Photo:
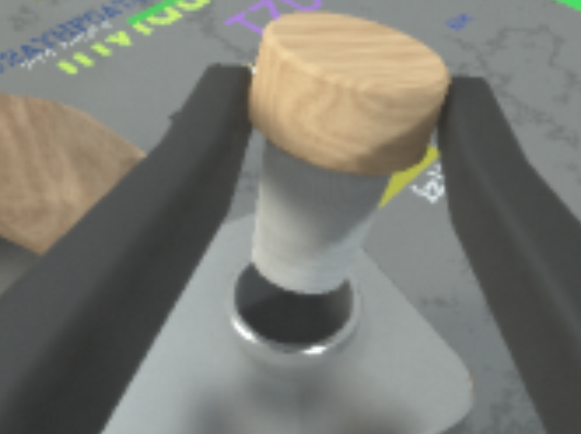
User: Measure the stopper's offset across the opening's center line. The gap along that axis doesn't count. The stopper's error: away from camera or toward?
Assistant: Toward the camera.
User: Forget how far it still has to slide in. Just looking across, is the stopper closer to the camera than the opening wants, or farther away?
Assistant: closer
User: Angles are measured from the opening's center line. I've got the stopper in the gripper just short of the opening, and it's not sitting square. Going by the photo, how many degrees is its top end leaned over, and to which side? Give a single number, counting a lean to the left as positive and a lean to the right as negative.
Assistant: -7.2°
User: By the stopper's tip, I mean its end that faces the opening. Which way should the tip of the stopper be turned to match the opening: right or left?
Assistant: Right
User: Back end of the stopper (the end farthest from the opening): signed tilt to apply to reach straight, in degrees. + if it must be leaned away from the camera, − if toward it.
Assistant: -14.4°
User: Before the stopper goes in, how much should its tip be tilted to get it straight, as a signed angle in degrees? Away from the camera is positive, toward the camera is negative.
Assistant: +14.4°
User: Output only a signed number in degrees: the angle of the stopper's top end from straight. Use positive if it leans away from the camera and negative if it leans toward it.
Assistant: 14.4
